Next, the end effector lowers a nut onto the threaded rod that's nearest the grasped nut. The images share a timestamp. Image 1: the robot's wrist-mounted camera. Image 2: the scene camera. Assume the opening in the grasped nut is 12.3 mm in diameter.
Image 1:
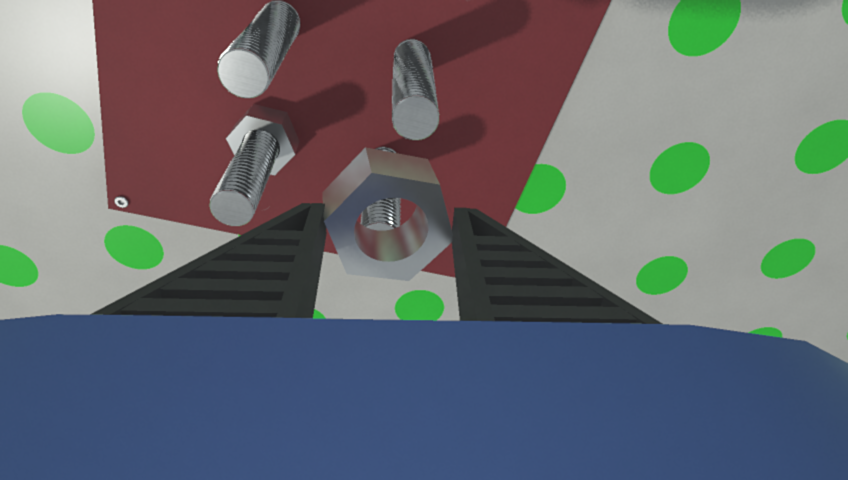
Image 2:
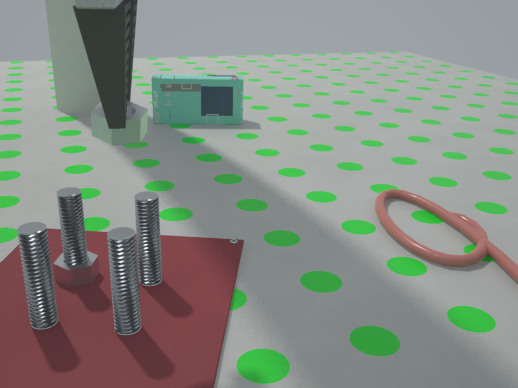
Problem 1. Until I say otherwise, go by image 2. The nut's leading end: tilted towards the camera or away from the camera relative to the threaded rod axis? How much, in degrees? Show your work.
Leading end at (120, 134)
10 mm back along its center line: (120, 110)
If it were straight, that would be at (118, 109)
The difference has a component of 0.9 px towards the camera
At about 0.61 px/mm, that's 0.9 / 0.61 = 1.5 mm
Its back end leans asin(1.5 / 10) = 9° that way, so its leading end points away from the camera
Answer: away, 9°
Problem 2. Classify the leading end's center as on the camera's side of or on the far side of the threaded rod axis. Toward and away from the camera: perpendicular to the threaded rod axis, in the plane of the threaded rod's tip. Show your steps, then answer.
Image 2: leading end at (120, 134), threaded rod at (121, 232)
Image 1: leading end at (384, 201), threaded rod at (415, 119)
Let g be the gap along the axis, d the offset away from image 2's camera, and s the offset to the right in image 2
s ≈ 2.1 mm
In image 2 it looks 39.3 mm out along the axis: 0.9 g + 0.43 d = 39.3
In image 1 it looks -6.6 mm across the axis (right is positive): -1.0 d + 0.02 s = -6.6
Solving: g = 40.5 mm, d = 6.6 mm
Answer: far side
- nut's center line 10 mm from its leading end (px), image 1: (391, 230)
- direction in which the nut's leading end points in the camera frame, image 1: [-0.19, -0.54, 0.82]
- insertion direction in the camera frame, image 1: [-0.04, -0.60, 0.80]
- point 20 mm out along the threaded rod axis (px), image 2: (118, 187)
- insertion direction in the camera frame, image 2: [-0.03, 0.92, 0.38]
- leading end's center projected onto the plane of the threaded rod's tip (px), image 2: (126, 225)
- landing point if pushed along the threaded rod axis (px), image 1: (388, 112)
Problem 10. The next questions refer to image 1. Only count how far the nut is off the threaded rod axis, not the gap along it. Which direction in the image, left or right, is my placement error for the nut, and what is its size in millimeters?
Left, 6.7 mm
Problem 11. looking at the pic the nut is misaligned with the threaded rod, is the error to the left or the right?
to the left
